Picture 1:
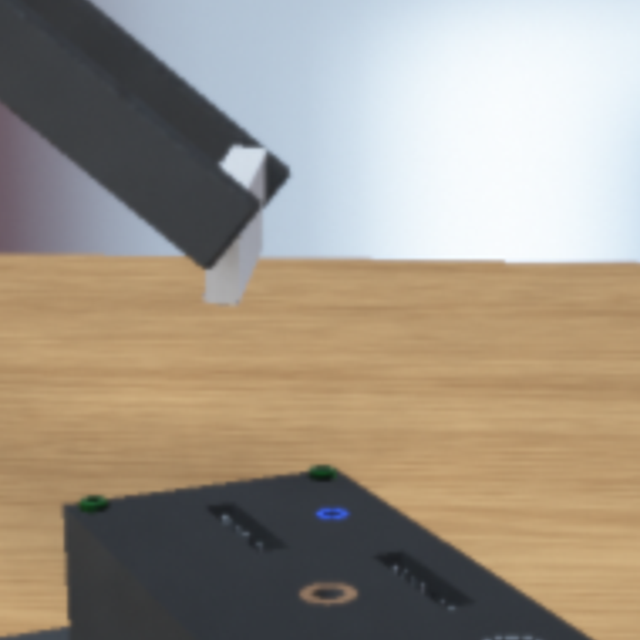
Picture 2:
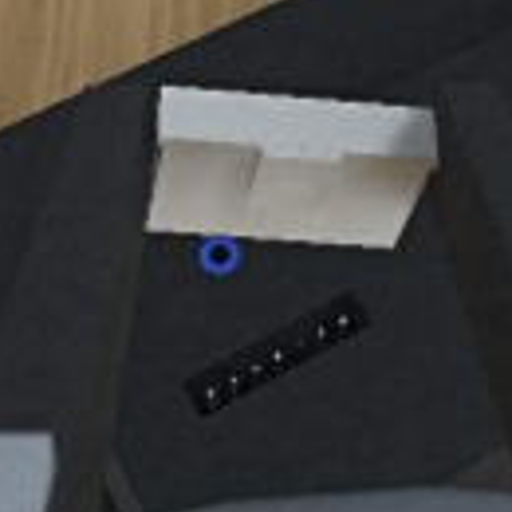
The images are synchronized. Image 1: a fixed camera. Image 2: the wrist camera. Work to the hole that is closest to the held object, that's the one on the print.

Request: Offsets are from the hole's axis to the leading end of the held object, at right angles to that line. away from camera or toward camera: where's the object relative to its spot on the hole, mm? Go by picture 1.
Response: away from camera, 2.7 mm

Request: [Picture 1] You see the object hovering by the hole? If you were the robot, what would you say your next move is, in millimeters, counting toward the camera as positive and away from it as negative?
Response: +2.7 mm

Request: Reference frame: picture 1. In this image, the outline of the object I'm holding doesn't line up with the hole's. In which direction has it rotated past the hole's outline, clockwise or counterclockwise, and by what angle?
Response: Clockwise, 30°.

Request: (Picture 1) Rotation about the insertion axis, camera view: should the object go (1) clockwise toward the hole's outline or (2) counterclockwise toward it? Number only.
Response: 2

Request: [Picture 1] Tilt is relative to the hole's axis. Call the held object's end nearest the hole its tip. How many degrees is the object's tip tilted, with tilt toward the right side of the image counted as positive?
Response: -3°

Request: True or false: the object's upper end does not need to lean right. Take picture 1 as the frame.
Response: true

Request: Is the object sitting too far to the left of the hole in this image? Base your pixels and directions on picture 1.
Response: Yes

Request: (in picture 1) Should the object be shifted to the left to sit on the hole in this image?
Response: No

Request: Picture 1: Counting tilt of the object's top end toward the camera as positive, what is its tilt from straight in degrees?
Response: 9°
